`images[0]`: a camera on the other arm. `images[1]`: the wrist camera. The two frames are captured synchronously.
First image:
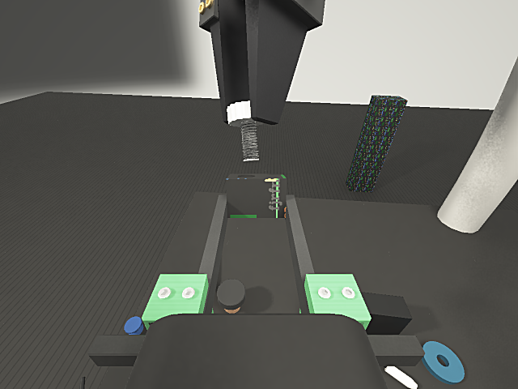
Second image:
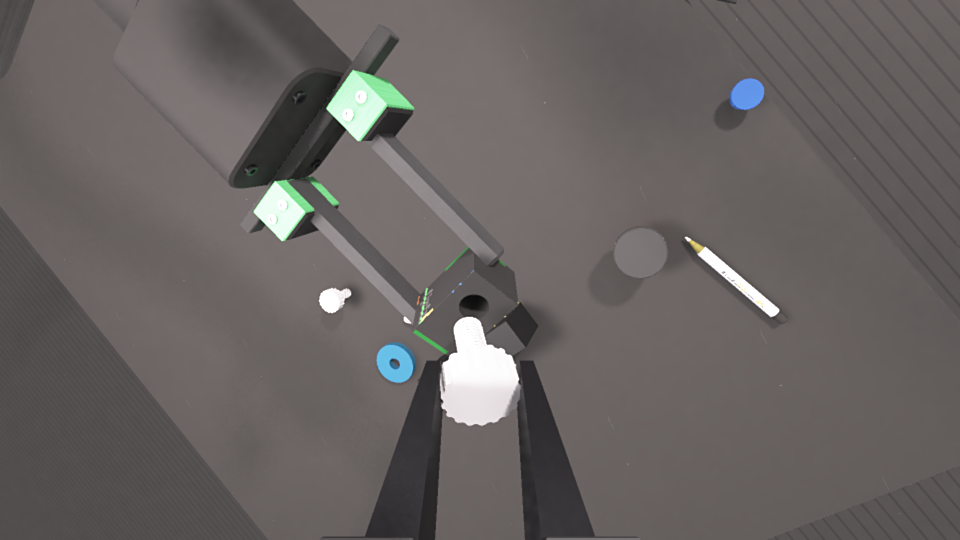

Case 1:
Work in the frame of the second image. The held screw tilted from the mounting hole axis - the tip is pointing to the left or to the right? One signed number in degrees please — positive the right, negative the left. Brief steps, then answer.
Tip at [468, 328]
30 mm back along its center line: [481, 391]
If it were straight, that would be at [465, 390]
The difference has a component of 15.4 px to the right
At about 3.42 px/mm, that's 15.4 / 3.42 = 4.5 mm
Its back end leans asin(4.5 / 30) = 9° that way, so its tip points to the left
Answer: -9
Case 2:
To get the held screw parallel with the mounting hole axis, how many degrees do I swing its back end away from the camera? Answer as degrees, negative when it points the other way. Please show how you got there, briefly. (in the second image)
If it were straight, the held screw would be seen about 37° from end-on
It's seen about 39° from end-on
Its back end leans 39 - 37 = 2° further from the camera, so its tip points nearer to the camera
Answer: -2
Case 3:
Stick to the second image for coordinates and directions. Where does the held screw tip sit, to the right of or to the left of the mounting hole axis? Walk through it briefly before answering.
Tip at [468, 328], mounting hole at [474, 307]
Gap along the axis ≈ 9.4 mm
Pushed straight in, it lands at [468, 312]
Its miss has a component of 5.3 px to the left
Scale that way ≈ 2.75 px/mm
Offset = 5.3 / 2.75 = 1.9 mm
Answer: left
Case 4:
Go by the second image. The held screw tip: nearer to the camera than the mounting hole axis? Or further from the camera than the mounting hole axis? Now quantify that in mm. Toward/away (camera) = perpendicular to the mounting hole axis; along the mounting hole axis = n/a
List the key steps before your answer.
The second image: tip at [468, 328], mounting hole at [474, 307]
The first image: tip at [251, 160], mounting hole at [246, 176]
Let g be the gap along the axis, d the offset away from the second image's camera, and s the offset to the right in the second image
s ≈ -1.9 mm
In the second image it looks 7.3 mm out along the axis: 0.57 g + 0.82 d + 0.01 s = 7.3
In the first image it looks 9.3 mm out along the axis: 0.99 g + 0.08 d + 0.1 s = 9.3
Solving: g = 9.4 mm, d = 2.4 mm
Answer: 2.4 mm further
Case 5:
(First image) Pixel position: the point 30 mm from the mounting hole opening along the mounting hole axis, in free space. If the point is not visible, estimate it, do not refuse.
[245, 126]
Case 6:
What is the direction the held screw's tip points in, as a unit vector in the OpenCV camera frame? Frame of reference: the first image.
[0.08, 0.99, 0.08]
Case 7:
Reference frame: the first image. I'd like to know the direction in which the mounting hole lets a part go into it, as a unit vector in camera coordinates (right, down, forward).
[0.00, 0.98, 0.21]
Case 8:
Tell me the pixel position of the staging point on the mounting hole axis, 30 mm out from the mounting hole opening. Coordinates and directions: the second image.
[472, 362]
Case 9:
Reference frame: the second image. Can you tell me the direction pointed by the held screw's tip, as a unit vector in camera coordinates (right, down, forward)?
[-0.15, -0.51, 0.85]
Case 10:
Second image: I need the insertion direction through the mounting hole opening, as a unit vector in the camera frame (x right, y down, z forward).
[0.00, -0.50, 0.87]
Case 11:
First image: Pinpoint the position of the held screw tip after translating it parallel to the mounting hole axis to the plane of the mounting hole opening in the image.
[251, 176]
